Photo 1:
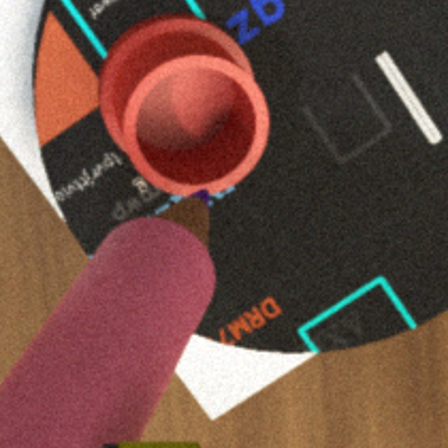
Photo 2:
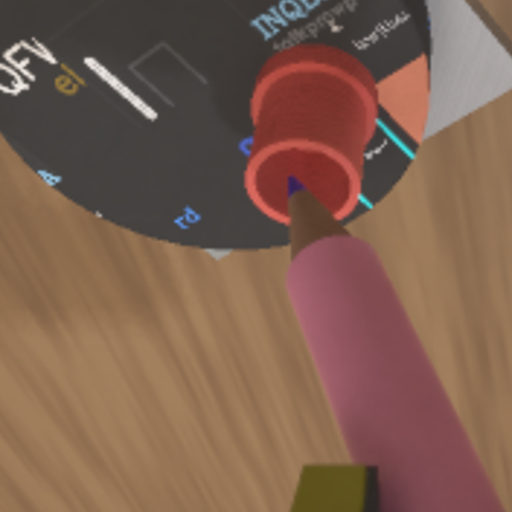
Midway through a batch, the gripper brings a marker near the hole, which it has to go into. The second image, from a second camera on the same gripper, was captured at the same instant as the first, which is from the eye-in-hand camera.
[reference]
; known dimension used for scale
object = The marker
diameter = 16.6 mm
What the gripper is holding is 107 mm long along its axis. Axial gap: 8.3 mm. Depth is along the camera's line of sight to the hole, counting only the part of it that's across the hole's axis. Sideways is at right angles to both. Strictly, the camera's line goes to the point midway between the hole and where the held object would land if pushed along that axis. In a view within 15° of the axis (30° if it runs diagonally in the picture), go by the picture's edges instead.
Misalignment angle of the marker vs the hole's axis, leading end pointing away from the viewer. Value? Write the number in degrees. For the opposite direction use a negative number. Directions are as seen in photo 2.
11
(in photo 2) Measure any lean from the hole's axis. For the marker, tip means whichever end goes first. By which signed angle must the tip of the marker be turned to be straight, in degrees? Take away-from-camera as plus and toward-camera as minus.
-11°
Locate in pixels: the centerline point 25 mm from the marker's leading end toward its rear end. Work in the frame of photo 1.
(165, 256)
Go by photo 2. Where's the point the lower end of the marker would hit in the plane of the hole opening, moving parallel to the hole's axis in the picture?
(296, 151)
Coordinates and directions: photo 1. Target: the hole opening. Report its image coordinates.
(196, 127)
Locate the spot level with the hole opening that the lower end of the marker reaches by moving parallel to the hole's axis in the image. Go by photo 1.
(196, 179)
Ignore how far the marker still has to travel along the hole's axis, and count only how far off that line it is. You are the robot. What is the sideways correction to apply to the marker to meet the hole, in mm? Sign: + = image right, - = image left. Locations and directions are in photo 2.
+2 mm
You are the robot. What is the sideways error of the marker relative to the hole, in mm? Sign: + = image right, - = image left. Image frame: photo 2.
-2 mm
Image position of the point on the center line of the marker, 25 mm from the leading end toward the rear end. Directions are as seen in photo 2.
(324, 254)
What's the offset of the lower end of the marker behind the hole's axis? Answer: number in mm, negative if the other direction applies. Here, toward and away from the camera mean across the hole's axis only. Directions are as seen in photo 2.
-8
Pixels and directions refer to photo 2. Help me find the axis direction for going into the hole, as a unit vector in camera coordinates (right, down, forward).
[0.00, -0.71, 0.70]
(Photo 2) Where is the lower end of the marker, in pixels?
(291, 179)
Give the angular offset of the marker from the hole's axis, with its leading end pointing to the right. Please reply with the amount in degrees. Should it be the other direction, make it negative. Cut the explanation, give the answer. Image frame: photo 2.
-18
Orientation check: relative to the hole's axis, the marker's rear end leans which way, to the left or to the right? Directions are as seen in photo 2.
right
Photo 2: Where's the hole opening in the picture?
(303, 185)
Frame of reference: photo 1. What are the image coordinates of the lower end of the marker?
(203, 193)
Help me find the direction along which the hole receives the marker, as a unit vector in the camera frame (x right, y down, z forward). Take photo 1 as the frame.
[0.00, -0.28, 0.96]
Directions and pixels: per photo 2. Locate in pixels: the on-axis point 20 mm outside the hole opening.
(292, 254)
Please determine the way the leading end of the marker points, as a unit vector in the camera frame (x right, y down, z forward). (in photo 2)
[-0.34, -0.60, 0.73]
